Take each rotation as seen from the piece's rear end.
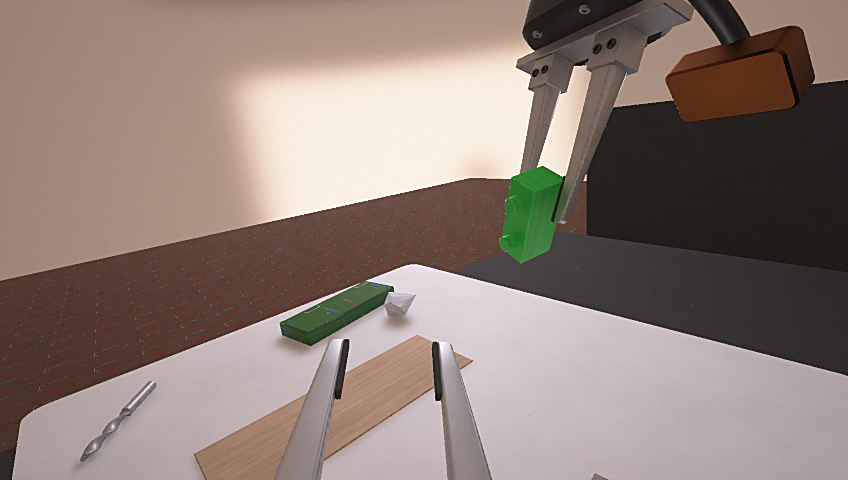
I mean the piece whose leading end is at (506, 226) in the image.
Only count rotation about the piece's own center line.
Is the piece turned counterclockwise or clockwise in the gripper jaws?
Counterclockwise
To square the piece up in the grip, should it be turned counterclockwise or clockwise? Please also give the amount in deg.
Clockwise, 28 degrees
